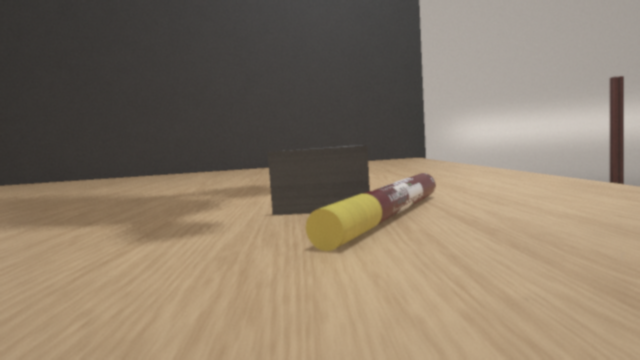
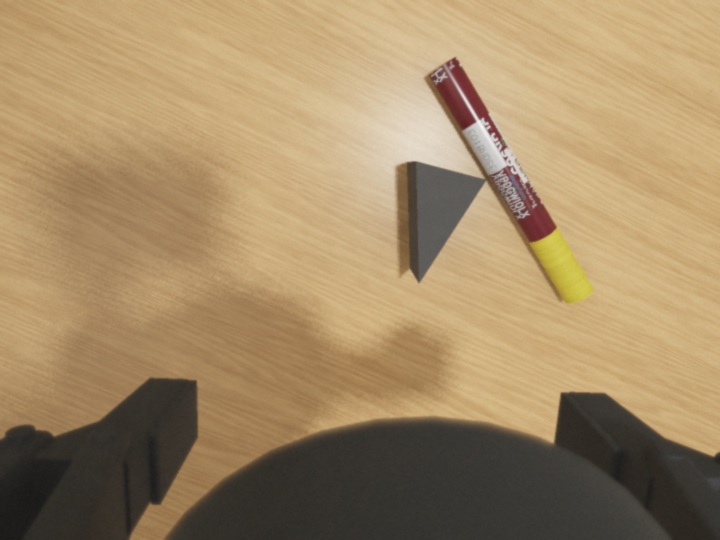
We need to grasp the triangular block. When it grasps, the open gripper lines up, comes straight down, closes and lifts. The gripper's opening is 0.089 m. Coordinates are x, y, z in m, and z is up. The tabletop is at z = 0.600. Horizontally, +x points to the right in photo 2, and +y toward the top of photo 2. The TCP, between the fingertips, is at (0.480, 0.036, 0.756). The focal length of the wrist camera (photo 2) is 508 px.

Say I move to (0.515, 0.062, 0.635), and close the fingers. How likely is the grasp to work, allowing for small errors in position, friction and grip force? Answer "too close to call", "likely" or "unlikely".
too close to call

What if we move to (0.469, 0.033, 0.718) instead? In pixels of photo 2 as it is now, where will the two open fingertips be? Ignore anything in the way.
(197, 362) and (474, 371)

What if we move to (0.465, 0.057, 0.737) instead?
(155, 305) and (479, 317)

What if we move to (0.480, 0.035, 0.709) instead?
(237, 346) and (499, 355)

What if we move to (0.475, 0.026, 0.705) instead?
(227, 367) and (481, 376)

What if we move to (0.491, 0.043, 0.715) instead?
(265, 330) and (538, 340)

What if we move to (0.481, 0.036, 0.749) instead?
(209, 396) and (549, 407)

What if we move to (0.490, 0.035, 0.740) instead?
(248, 385) and (565, 395)

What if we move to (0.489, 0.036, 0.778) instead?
(211, 459) and (641, 471)
